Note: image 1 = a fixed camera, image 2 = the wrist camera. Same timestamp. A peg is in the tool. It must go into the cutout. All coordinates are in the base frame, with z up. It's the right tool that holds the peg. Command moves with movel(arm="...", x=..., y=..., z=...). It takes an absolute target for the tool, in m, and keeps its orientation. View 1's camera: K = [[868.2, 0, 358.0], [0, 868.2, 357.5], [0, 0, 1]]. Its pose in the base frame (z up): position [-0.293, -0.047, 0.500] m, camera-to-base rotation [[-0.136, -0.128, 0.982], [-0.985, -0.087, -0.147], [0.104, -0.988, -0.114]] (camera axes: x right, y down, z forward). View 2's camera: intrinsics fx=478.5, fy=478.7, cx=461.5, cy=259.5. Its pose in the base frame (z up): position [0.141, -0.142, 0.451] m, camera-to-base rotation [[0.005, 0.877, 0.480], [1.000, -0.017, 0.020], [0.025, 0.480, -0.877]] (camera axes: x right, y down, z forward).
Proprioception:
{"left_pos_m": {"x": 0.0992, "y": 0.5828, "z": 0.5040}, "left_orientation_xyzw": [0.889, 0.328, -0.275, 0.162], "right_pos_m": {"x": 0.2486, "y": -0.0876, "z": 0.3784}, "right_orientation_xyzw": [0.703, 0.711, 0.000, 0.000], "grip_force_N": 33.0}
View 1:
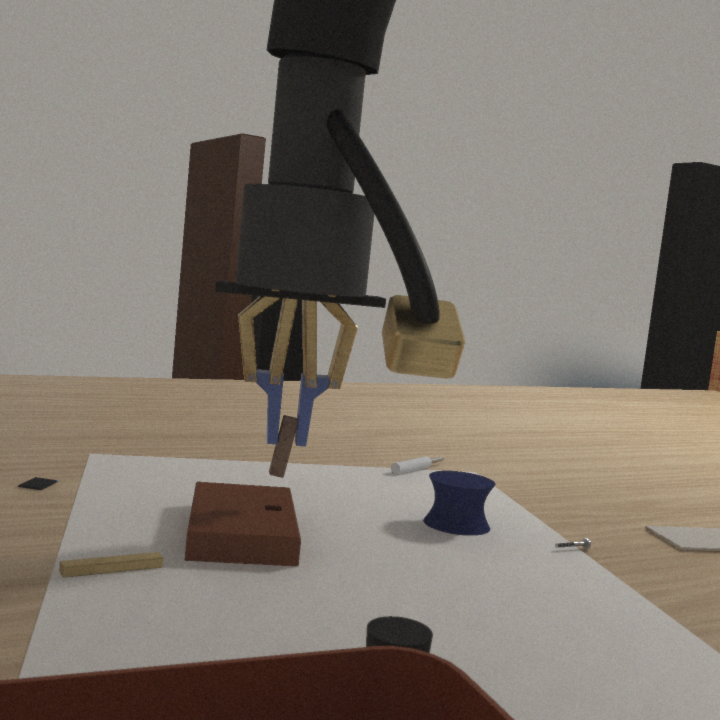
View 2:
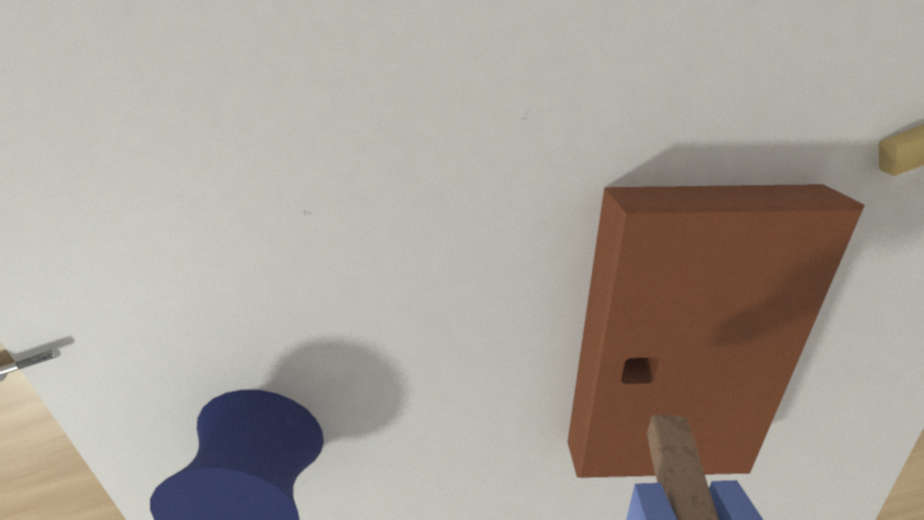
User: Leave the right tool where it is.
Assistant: movel(arm="right", x=0.2486, y=-0.0876, z=0.3784)
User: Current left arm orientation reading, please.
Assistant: [0.889, 0.328, -0.275, 0.162]
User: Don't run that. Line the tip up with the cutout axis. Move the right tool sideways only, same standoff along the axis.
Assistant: movel(arm="right", x=0.2476, y=-0.0878, z=0.3784)
